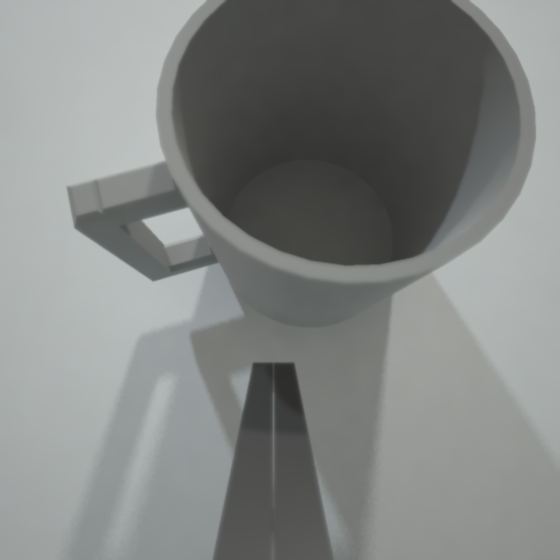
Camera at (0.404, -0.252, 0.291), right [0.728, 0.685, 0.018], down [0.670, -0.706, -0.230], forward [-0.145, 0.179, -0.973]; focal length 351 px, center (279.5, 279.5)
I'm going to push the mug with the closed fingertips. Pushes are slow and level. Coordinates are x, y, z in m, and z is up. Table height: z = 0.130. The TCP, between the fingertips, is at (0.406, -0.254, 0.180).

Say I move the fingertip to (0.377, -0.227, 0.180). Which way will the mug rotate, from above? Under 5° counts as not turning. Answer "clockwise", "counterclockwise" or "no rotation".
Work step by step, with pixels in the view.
The push goes from (273, 371) to (267, 249).
In the view, it goes mostly up.
The center of mass is at (303, 206). Projected to the push's height, it's at (306, 192).
The push's line passes left of the center of mass.
Pushing up, left of the center of mass, turns it clockwise.
Answer: clockwise

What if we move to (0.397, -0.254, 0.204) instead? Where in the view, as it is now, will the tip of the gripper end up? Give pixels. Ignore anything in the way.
(248, 348)

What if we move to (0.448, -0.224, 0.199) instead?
(477, 403)

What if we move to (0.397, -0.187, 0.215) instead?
(435, 145)

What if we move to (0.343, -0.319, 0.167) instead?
(3, 384)
